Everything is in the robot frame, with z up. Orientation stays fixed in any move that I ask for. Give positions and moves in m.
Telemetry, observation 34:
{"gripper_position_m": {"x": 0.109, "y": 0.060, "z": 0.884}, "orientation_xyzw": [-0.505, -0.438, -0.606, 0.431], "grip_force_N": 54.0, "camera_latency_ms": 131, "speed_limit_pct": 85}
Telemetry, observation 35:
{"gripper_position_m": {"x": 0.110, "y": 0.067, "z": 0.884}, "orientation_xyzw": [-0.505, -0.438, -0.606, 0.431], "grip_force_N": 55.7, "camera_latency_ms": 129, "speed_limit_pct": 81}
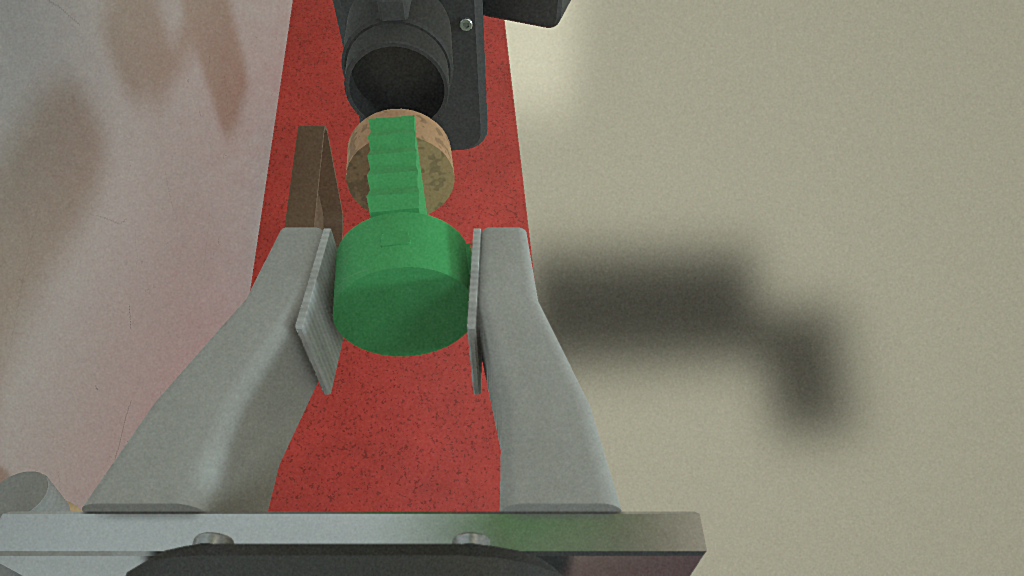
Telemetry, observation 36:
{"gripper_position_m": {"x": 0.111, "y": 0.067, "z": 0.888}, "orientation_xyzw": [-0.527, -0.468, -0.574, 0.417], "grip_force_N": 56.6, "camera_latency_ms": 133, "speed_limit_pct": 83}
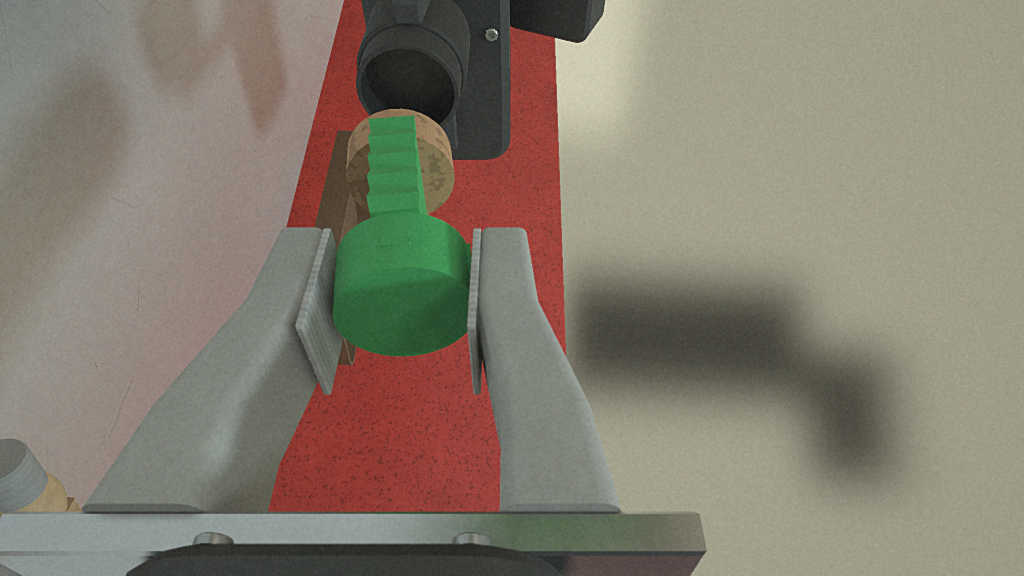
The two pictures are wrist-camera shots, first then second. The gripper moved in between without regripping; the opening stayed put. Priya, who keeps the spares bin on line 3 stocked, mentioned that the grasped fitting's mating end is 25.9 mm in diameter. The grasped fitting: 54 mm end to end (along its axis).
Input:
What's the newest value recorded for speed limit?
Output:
83%
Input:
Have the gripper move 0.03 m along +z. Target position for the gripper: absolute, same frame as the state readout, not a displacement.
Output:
{"x": 0.111, "y": 0.067, "z": 0.918}
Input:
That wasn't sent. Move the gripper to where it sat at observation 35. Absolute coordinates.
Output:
{"x": 0.110, "y": 0.067, "z": 0.884}
